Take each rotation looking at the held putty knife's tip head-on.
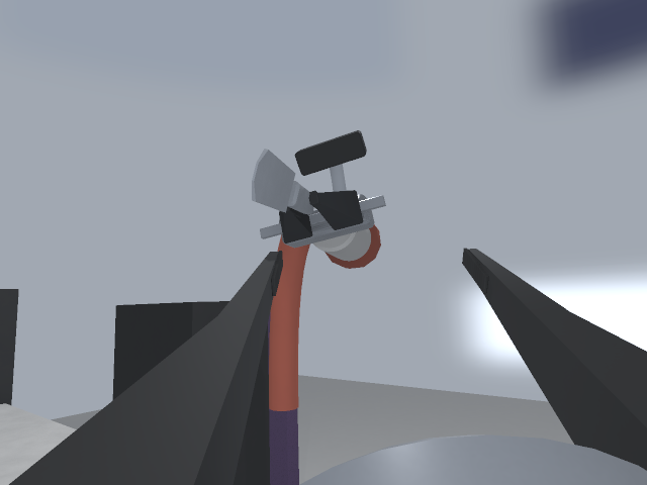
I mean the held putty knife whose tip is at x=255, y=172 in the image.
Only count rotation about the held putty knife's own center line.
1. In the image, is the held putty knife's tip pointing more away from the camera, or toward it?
toward
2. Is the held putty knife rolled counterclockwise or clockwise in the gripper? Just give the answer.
clockwise
